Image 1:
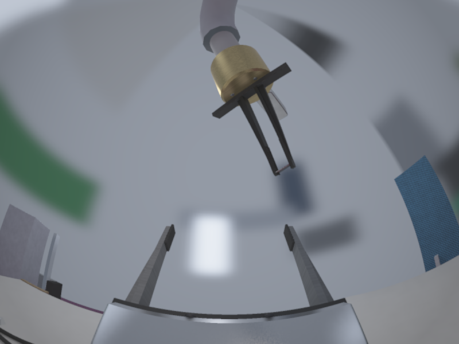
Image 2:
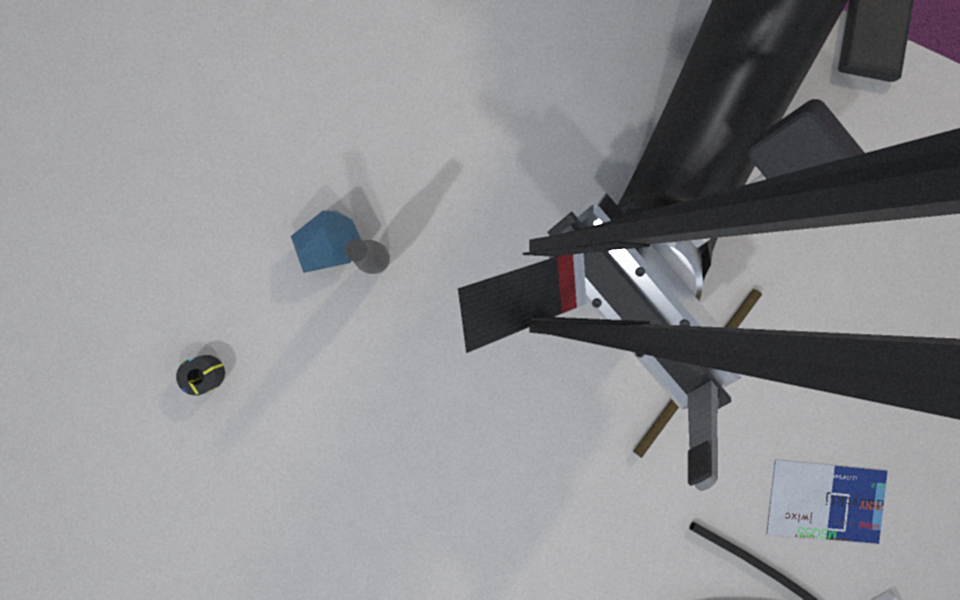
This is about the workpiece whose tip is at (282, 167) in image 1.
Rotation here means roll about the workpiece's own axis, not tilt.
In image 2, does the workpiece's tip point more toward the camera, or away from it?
Away
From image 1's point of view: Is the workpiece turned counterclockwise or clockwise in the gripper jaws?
Counterclockwise
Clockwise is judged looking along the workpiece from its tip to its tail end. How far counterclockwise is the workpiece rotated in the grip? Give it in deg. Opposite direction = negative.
8
